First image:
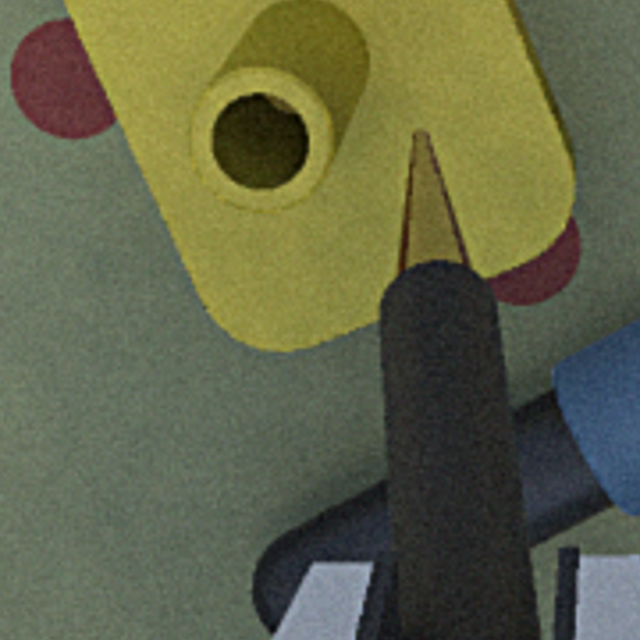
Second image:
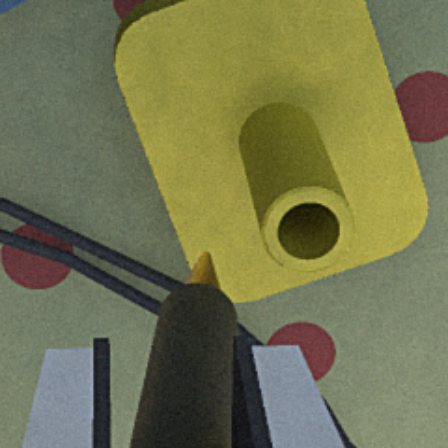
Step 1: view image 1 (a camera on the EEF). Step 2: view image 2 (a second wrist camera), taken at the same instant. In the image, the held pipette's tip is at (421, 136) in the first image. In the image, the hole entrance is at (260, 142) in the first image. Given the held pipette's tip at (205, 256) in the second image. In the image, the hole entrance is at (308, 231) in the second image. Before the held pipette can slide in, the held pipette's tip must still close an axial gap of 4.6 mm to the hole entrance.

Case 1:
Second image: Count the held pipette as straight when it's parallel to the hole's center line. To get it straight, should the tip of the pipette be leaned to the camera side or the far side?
Lean it 13° to the camera side.
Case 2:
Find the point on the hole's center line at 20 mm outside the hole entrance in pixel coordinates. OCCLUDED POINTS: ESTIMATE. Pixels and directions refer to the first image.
(224, 205)
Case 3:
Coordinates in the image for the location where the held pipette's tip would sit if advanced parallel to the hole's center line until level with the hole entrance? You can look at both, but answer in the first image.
(425, 123)
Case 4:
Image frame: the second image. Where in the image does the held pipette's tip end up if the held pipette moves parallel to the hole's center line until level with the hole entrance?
(203, 240)
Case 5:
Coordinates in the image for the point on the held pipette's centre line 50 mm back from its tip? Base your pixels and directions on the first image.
(454, 484)
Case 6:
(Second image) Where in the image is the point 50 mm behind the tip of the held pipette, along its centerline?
(189, 391)
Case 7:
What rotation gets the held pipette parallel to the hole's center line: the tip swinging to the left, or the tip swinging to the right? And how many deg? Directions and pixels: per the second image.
left, 3°
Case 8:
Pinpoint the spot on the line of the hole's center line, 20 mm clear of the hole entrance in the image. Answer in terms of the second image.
(333, 307)
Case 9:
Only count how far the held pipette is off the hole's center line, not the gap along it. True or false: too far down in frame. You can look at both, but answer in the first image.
False
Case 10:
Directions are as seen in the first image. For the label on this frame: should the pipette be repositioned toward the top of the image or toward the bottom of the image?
Bottom
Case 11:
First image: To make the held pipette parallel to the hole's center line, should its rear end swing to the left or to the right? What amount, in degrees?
left, 6°
